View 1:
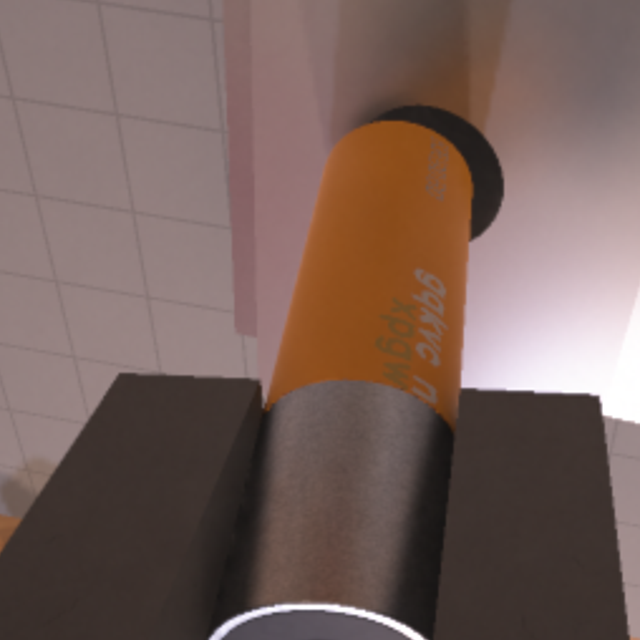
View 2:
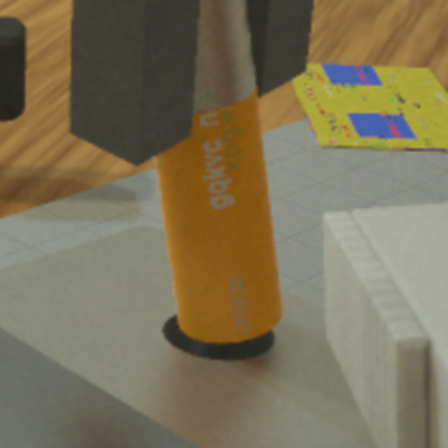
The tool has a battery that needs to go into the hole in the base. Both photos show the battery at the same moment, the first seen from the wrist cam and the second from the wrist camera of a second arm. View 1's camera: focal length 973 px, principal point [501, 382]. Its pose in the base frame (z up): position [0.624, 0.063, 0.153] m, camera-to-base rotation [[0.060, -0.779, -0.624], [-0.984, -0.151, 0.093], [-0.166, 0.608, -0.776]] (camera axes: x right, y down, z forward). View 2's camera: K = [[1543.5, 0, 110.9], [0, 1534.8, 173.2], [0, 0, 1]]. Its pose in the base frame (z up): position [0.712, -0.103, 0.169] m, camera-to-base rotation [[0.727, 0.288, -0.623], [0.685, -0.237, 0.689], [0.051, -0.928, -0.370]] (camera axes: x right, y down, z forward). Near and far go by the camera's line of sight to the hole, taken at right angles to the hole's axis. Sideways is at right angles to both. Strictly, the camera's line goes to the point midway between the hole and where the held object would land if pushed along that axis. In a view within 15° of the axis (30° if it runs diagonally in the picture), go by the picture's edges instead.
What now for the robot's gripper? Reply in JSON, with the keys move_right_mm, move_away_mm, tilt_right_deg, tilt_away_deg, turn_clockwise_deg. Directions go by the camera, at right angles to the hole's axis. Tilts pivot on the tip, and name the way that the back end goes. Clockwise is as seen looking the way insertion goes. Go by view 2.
{"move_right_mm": -1.8, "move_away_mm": -2.5, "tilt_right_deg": 11, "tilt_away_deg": 3, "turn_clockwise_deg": 0}
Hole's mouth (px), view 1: [426, 180]
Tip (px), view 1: [398, 185]
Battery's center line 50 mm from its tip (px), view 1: [348, 511]
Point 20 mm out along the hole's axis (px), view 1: [385, 263]
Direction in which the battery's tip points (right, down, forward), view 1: [0.01, -0.71, 0.70]
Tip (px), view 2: [230, 317]
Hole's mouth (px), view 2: [218, 333]
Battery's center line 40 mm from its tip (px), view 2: [202, 107]
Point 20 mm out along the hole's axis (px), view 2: [227, 228]
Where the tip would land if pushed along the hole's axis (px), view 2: [229, 327]
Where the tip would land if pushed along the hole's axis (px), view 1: [402, 177]
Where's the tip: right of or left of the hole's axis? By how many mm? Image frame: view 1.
Left, 2.8 mm
